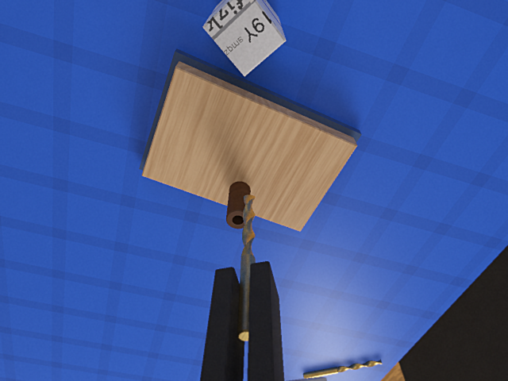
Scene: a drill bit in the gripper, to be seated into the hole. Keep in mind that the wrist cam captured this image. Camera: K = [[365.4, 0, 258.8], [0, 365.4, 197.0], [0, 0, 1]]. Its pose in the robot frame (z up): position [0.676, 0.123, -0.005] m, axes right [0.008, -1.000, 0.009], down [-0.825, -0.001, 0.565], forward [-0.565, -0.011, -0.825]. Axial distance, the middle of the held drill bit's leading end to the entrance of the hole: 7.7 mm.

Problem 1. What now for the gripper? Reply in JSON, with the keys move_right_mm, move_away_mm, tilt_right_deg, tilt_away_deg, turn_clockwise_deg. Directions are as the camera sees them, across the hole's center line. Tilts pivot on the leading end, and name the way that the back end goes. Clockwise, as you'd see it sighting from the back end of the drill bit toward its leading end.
{"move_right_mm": -4.6, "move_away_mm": 18.5, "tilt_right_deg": 0, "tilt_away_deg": 0, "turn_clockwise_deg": 0}

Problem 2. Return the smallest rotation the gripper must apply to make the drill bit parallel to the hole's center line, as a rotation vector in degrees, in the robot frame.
[0, 0, 0]

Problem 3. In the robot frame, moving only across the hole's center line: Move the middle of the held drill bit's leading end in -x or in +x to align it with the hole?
-x

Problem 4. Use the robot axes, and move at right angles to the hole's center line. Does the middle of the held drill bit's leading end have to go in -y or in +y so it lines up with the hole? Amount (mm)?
+y, 6 mm

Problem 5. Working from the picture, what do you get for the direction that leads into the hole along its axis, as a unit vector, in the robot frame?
[0.00, 0.00, -1.00]

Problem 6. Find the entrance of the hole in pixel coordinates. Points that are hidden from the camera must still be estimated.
(238,220)

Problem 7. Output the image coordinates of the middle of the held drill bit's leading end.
(249,197)

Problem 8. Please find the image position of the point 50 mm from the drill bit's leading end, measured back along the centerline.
(247,289)

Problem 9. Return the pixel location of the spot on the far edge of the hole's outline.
(237,224)

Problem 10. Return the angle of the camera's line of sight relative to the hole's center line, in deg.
38.1°

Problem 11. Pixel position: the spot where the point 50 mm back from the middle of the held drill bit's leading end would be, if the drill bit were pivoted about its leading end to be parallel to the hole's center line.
(247,289)

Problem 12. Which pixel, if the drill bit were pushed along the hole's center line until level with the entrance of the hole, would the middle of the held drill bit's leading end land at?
(249,187)
